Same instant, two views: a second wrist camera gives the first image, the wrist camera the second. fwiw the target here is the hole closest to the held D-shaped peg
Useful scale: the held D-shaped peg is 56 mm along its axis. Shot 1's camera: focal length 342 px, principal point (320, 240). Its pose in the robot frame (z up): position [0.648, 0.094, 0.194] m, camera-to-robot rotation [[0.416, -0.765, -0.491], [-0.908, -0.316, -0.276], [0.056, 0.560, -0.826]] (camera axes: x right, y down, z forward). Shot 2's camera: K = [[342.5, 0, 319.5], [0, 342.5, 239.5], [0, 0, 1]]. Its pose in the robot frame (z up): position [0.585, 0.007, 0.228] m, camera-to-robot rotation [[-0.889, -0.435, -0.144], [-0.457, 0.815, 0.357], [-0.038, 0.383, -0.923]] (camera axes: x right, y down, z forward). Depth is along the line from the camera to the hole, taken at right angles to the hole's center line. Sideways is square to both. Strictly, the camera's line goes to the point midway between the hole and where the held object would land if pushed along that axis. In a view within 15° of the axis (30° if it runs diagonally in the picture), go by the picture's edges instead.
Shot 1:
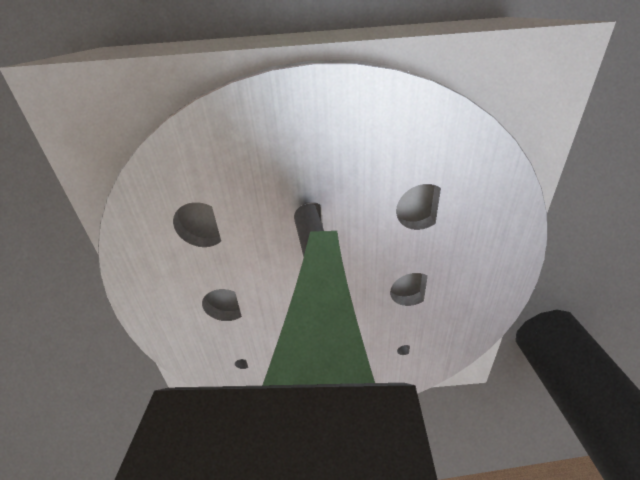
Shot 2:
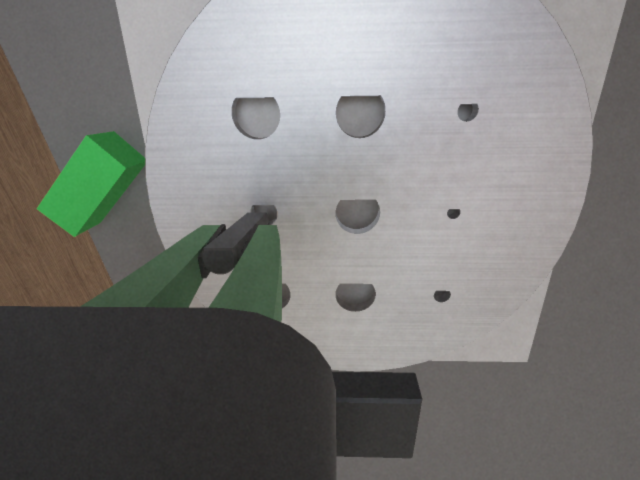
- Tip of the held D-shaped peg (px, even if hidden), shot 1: (307, 215)
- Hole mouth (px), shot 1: (311, 216)
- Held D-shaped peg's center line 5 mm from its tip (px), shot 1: (309, 222)
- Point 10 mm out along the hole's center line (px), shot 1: (312, 231)
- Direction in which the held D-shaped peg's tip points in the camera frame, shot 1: [-0.19, -0.56, 0.81]
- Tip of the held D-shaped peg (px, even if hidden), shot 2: (257, 218)
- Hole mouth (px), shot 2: (264, 213)
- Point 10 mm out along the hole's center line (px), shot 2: (259, 220)
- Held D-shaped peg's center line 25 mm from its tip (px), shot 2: (244, 232)
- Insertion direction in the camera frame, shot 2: [0.04, -0.38, 0.92]
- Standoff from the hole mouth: 3.1 mm
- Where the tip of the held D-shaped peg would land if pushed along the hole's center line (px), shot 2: (258, 216)
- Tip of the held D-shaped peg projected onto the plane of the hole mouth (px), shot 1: (307, 211)
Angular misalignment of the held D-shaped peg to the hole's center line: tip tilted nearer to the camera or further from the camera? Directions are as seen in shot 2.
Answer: Further
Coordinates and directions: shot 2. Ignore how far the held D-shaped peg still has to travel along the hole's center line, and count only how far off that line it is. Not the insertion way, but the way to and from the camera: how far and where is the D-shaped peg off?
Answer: 2.6 mm too far from the camera
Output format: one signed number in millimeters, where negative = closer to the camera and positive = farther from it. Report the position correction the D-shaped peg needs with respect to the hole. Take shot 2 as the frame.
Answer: -2.6
